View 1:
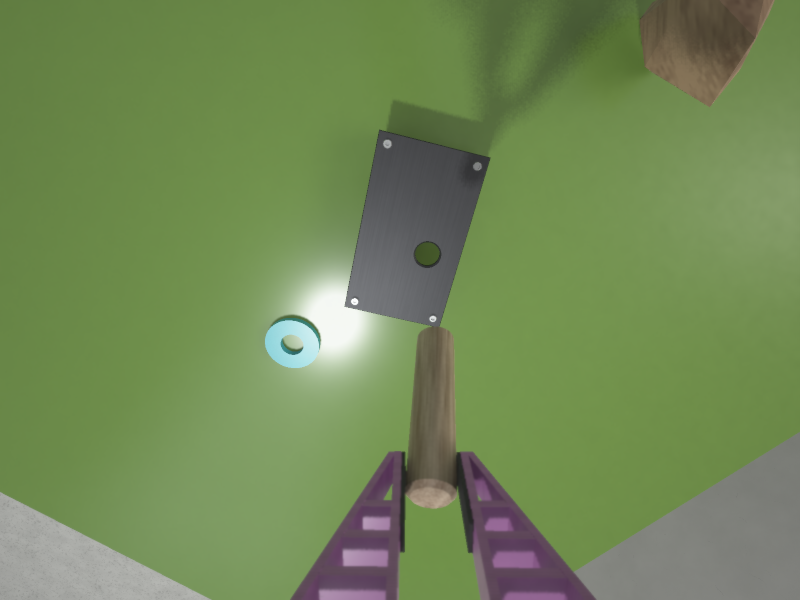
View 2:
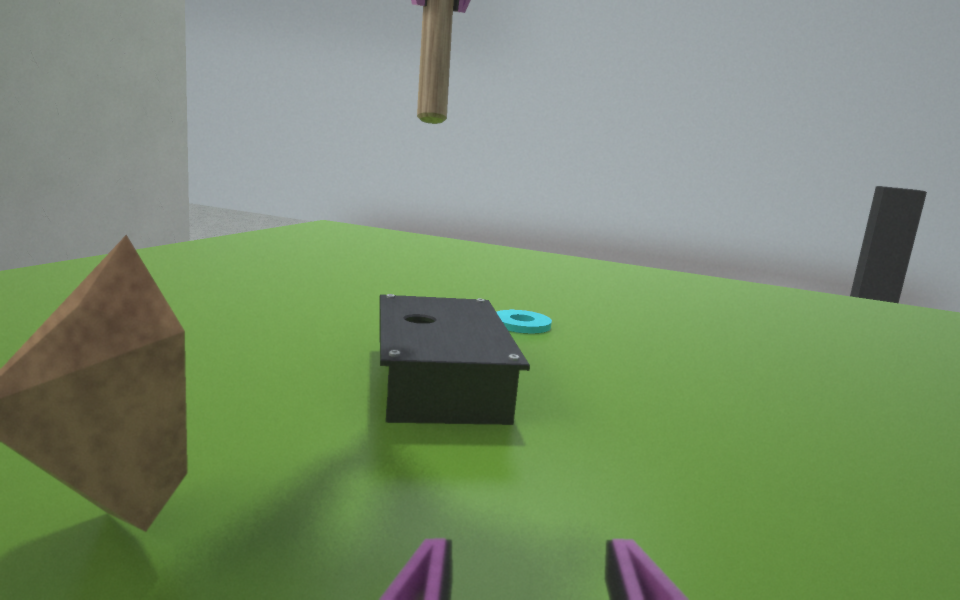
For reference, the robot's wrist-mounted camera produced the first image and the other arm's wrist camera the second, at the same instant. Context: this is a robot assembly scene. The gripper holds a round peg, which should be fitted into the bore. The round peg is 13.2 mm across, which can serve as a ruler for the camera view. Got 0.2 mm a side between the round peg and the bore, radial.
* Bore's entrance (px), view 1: (427, 254)
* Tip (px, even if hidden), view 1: (435, 337)
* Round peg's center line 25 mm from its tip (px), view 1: (433, 392)
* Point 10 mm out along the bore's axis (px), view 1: (428, 260)
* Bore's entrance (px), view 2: (419, 318)
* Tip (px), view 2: (431, 120)
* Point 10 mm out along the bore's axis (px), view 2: (421, 297)
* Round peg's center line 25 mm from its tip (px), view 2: (434, 63)
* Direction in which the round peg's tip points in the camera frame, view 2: [-0.05, 1.00, -0.02]
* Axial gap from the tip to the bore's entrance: 89.1 mm
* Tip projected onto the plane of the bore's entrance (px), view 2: (418, 315)
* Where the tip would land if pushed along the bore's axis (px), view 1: (426, 262)

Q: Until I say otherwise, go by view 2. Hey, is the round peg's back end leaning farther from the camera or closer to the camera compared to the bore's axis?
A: Farther

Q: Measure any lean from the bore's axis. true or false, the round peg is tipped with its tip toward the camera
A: true

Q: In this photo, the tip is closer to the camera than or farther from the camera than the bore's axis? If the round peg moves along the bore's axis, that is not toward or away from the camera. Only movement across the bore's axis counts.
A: Farther

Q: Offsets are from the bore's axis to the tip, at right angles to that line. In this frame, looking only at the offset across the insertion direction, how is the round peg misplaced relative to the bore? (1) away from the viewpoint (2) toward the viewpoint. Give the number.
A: 1

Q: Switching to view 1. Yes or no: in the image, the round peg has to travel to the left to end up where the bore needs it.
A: No

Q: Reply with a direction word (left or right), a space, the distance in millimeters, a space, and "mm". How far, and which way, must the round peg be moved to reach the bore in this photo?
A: right 1.3 mm
